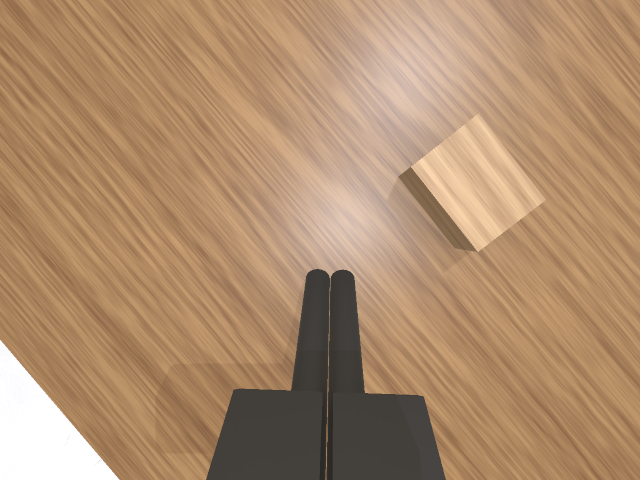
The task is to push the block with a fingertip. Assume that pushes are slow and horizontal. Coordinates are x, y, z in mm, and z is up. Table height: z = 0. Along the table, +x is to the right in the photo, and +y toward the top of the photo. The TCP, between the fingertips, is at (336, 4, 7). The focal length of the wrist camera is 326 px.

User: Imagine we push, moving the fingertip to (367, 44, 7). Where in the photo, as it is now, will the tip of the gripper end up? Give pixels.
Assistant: (420, 173)

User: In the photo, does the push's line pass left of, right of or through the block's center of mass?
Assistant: Left of it

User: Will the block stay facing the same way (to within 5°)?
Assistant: No
